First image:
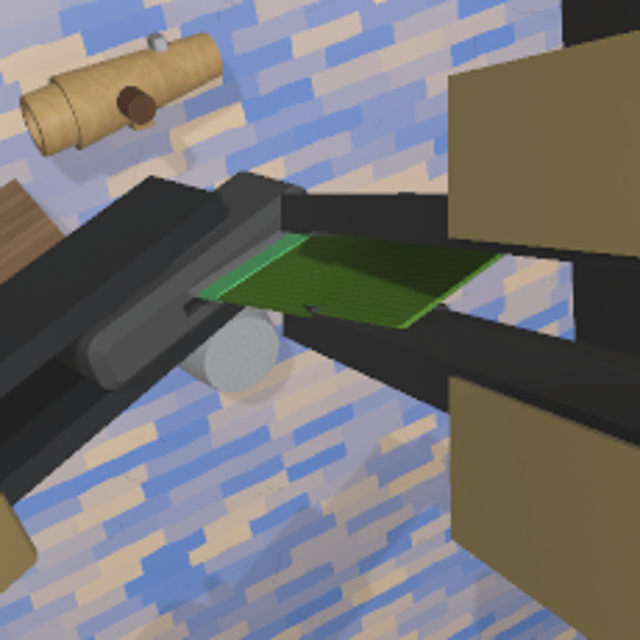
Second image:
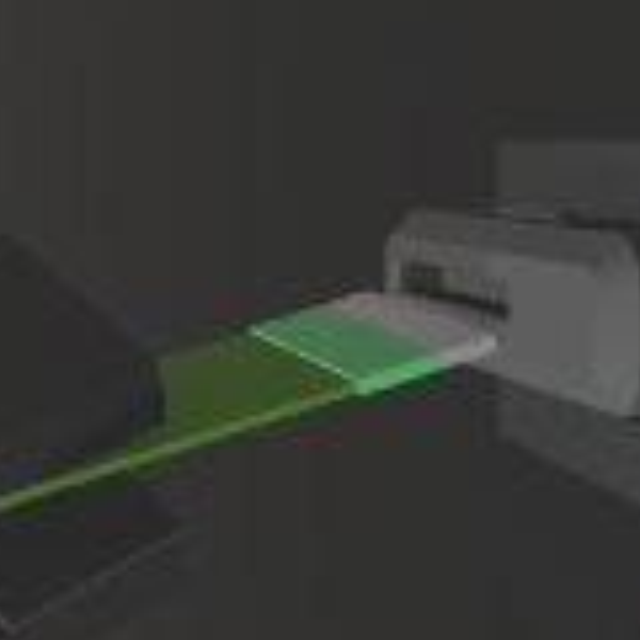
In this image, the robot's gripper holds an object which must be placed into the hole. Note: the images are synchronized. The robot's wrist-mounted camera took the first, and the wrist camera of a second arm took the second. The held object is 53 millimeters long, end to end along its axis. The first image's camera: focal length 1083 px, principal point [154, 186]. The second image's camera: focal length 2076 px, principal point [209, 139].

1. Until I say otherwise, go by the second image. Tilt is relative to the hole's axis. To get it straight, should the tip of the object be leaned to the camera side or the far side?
Lean it 2° to the camera side.
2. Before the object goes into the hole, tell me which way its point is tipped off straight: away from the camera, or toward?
Away
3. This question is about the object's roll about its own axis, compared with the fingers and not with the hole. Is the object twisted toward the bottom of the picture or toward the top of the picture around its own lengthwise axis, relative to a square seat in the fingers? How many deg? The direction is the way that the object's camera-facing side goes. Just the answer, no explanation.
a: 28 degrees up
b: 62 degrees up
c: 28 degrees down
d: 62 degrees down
a
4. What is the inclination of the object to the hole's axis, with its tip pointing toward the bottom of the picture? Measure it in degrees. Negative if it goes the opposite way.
-16
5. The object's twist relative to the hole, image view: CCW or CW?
CW
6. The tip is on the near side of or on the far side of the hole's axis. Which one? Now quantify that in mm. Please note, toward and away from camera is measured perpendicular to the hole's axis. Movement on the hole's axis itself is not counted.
Far side, 1 mm
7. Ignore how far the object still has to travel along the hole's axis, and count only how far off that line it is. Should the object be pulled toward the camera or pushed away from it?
pulled
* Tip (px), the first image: [249, 253]
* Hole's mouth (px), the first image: [246, 265]
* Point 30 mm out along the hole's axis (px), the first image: [380, 318]
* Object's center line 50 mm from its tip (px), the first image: [454, 275]
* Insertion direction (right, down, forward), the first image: [-0.58, -0.19, 0.79]
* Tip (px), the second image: [427, 318]
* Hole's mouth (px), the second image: [446, 285]
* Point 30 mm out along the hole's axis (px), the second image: [33, 291]
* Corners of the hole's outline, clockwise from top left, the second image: [395, 258], [507, 281], [507, 318], [395, 289]
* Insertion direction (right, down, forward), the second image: [0.98, 0.00, 0.19]
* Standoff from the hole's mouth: 1 mm
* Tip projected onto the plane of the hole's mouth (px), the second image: [443, 318]
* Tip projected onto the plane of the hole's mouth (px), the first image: [245, 252]
